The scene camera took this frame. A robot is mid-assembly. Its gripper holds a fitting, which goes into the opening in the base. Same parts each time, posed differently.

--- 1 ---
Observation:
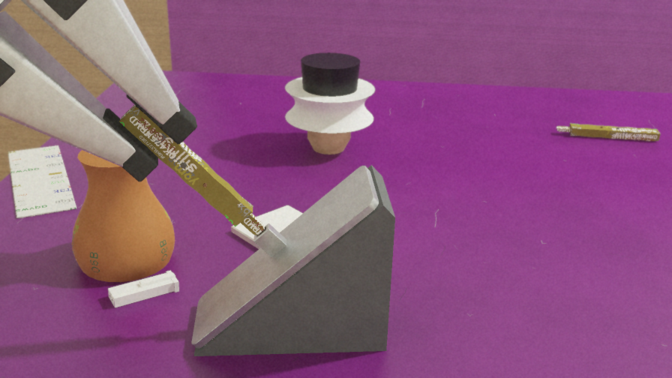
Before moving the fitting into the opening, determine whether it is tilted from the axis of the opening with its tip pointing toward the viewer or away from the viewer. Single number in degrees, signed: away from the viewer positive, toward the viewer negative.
0.0

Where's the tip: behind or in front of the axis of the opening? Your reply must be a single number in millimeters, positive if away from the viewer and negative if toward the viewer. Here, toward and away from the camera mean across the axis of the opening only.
0.0

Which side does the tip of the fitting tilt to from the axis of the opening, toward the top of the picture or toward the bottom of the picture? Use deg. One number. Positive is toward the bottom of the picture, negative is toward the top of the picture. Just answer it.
-0.4
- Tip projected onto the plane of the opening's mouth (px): x=261, y=231

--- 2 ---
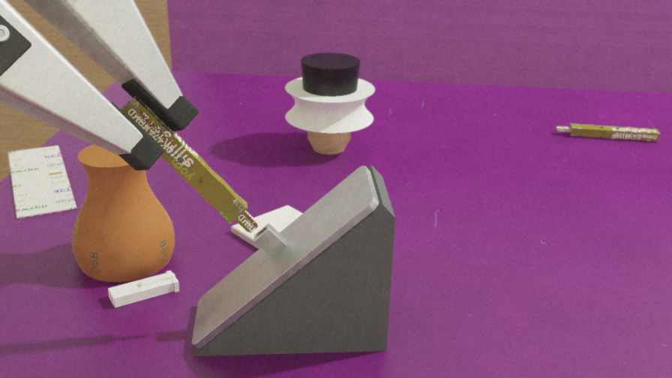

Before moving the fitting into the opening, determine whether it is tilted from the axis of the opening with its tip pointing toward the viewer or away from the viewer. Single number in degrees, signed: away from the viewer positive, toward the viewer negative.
0.7

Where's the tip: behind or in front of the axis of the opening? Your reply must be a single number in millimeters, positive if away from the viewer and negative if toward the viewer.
1.8

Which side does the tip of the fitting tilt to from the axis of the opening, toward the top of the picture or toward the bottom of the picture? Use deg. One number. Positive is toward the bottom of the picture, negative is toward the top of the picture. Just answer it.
1.6
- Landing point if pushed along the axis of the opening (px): x=258, y=232

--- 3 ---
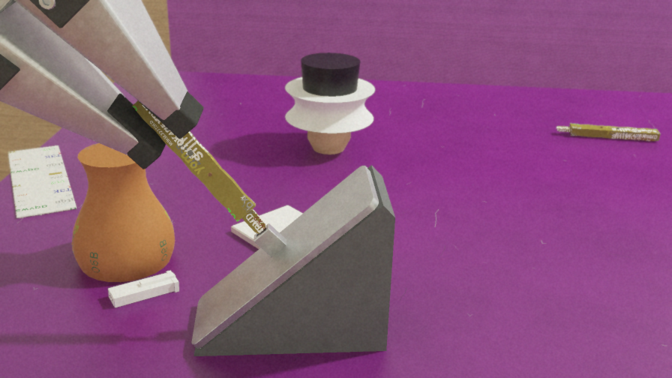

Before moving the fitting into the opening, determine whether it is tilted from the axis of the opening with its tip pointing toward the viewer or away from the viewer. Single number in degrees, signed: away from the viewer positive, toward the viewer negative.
-11.9

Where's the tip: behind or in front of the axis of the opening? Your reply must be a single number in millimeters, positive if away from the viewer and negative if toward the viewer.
-1.1

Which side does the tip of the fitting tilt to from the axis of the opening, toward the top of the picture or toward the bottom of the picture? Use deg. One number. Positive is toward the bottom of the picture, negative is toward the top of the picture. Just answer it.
4.9
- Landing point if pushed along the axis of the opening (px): x=263, y=230

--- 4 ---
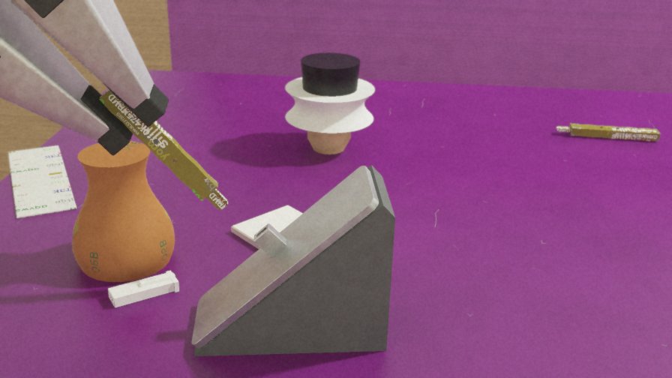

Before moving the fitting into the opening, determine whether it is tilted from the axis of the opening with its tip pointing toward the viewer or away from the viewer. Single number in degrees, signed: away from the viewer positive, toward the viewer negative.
-0.6

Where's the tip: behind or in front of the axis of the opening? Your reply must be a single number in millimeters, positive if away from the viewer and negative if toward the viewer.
34.3

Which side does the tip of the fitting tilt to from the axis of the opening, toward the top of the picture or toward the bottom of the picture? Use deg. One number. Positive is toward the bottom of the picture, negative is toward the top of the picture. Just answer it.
2.2
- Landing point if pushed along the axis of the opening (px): x=237, y=218

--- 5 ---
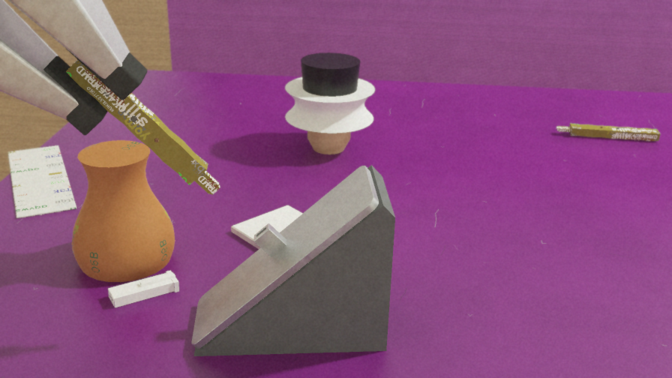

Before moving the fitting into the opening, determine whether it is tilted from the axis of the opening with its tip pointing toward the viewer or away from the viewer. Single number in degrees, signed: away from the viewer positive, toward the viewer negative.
0.0

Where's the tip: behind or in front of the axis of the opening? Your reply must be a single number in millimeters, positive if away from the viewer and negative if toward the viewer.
0.0

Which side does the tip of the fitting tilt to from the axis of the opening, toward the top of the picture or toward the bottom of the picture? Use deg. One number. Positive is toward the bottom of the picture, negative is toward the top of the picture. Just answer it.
0.0
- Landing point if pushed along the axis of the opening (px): x=260, y=231

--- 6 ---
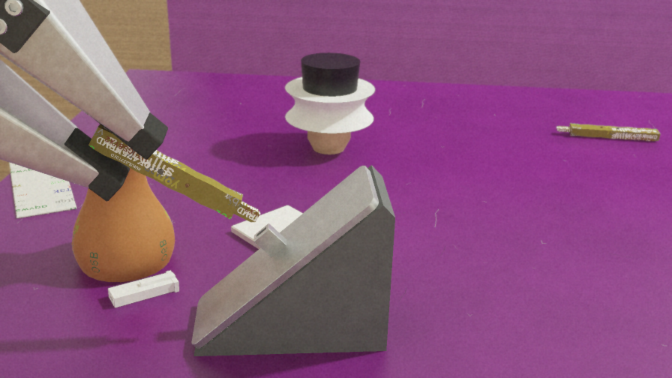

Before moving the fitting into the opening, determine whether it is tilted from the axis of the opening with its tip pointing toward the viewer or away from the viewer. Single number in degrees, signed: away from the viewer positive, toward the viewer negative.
-10.1

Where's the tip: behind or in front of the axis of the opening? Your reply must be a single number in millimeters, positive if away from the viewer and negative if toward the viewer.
-1.4

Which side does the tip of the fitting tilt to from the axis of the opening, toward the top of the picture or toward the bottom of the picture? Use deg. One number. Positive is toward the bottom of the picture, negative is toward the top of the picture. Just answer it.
-15.4
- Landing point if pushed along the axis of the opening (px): x=267, y=226
